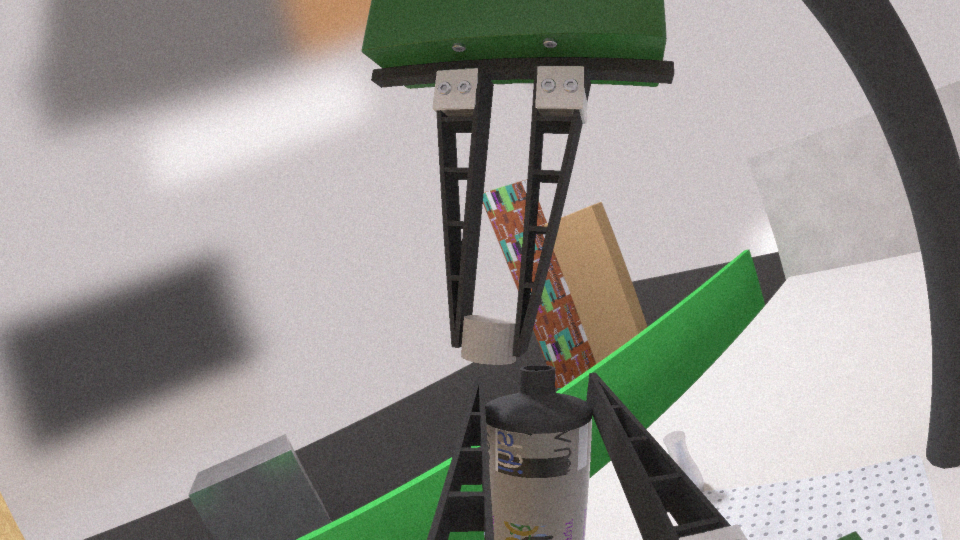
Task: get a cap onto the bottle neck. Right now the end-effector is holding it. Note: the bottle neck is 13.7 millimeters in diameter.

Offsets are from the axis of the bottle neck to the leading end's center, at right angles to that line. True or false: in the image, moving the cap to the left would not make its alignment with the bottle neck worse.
False

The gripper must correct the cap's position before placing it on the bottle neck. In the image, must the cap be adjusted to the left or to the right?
To the right

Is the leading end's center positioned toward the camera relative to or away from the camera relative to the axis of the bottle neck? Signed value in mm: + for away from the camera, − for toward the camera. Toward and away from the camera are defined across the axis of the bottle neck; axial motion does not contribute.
-7

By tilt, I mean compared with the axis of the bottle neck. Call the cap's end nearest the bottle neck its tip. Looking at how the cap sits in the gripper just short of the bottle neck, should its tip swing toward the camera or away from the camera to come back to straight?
Its tip should swing 2.7° toward the camera.

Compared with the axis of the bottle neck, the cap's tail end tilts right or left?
Right

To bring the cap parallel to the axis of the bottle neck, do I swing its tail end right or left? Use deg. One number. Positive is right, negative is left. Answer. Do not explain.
-6.0
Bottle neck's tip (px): [537, 367]
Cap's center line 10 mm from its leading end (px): [490, 331]
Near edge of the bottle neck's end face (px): [538, 371]
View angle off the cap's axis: 77.5 degrees
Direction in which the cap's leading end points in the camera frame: [-0.09, 1.00, 0.02]
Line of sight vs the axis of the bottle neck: 79.1 degrees
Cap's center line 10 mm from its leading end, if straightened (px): [487, 331]
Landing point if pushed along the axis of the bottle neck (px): [488, 372]
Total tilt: 6.6 degrees
